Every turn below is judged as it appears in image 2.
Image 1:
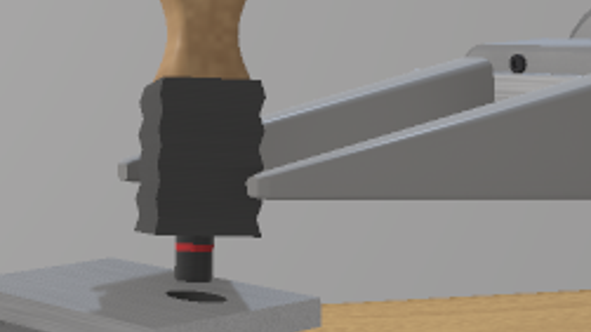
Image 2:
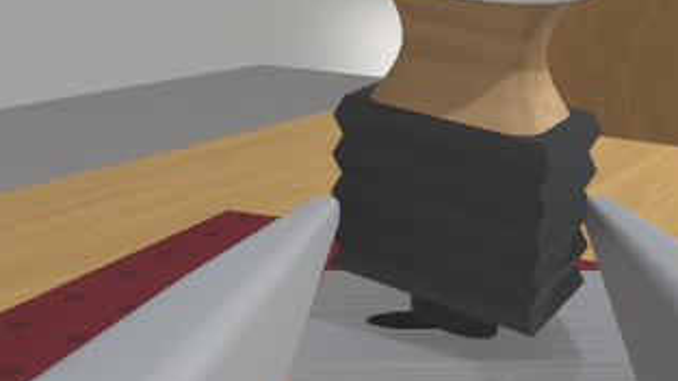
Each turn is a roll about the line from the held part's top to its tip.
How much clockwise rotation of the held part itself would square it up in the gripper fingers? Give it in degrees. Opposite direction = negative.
-29
